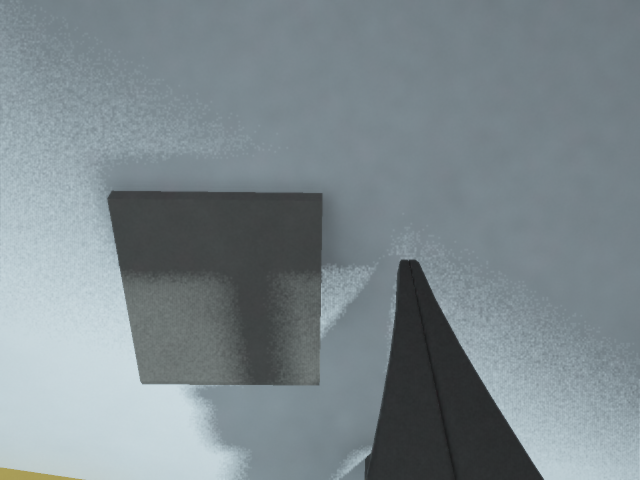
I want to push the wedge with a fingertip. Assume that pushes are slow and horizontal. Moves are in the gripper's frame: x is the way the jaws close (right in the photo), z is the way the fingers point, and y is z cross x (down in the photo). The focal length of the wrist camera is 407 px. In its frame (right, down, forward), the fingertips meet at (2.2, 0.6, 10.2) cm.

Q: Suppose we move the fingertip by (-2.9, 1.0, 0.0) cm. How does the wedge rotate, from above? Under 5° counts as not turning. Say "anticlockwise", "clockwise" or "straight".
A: straight
